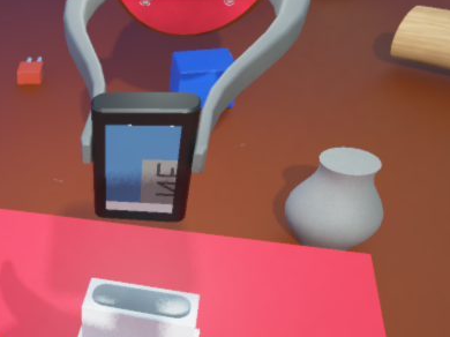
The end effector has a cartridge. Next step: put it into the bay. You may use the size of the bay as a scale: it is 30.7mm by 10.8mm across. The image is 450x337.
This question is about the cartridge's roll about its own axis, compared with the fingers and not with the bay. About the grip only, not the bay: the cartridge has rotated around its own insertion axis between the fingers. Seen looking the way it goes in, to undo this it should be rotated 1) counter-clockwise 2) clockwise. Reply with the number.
2
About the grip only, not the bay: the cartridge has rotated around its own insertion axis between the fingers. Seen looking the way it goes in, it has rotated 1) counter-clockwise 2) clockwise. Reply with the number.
1
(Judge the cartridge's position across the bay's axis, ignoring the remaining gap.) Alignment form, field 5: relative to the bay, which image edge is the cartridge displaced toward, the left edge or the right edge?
Left edge
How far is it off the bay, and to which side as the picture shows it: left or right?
2.8 mm to the left
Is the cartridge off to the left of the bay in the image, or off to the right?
It's off to the left.
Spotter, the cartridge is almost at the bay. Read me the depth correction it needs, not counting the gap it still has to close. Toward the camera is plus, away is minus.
+21.2 mm
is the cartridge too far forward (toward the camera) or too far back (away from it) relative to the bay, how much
too far back, 21.2 mm
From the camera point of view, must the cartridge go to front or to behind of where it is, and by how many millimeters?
To front, 21.2 mm
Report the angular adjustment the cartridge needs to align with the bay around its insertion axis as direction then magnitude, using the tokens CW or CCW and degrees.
CW 4.7
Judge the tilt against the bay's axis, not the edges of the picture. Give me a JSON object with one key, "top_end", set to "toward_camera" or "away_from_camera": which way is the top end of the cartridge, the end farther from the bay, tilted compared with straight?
{"top_end": "toward_camera"}
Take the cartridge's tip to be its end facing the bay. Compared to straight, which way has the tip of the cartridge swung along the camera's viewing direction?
Away from the camera
